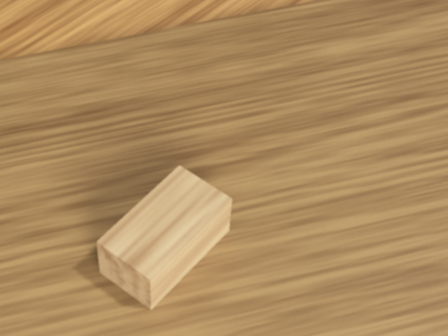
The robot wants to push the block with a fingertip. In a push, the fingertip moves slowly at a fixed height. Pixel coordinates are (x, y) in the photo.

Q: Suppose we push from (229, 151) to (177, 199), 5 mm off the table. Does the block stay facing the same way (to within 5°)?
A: No.
